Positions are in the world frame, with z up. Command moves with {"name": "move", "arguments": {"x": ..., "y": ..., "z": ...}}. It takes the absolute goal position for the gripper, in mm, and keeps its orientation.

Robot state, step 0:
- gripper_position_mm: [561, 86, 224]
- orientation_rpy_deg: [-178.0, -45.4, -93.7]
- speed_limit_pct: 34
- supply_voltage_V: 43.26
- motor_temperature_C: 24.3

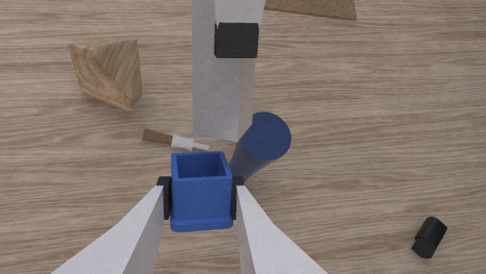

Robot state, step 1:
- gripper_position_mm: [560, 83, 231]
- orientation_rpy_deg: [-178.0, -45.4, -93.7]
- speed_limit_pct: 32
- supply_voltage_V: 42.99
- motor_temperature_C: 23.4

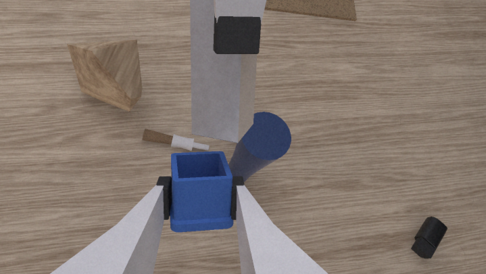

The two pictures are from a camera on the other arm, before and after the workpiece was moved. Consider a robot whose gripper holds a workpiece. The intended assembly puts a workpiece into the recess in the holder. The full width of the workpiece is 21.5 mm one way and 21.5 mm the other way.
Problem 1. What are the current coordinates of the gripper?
[560, 83, 231]
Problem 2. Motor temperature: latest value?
23.4 C
